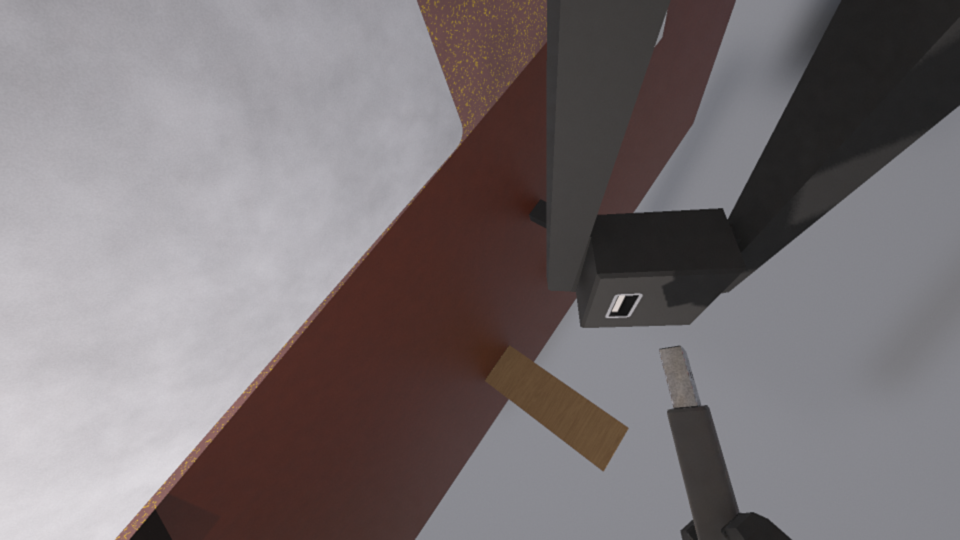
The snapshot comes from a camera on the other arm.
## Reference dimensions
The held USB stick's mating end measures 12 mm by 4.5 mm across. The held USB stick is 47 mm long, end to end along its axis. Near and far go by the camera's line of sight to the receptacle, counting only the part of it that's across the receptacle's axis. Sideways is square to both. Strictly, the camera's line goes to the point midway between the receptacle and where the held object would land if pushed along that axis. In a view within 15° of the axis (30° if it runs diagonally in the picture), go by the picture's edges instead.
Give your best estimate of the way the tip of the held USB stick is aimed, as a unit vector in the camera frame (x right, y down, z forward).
[-0.09, -0.93, 0.37]

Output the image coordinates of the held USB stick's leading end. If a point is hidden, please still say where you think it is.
(672, 349)

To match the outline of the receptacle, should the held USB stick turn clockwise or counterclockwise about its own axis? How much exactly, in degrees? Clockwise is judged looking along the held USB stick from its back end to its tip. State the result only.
Clockwise, 26°

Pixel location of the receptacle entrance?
(622, 306)

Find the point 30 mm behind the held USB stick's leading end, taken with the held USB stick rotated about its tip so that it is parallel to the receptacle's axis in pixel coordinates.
(712, 511)

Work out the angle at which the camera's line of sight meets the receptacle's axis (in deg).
67°

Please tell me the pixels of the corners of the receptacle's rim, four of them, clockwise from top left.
(617, 295), (639, 294), (627, 316), (608, 316)

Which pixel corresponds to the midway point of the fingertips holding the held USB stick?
(710, 522)

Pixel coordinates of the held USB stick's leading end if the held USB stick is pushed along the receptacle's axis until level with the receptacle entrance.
(661, 304)

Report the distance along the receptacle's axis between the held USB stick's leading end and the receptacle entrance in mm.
10.9 mm

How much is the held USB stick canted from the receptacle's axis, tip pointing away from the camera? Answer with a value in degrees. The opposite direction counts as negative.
-10

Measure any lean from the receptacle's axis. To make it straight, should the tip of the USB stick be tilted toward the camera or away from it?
The tip should be tilted 10° away from the camera.

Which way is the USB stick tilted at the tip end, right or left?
Left

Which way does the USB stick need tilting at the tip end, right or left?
Right

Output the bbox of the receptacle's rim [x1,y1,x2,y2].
[608, 294, 639, 316]
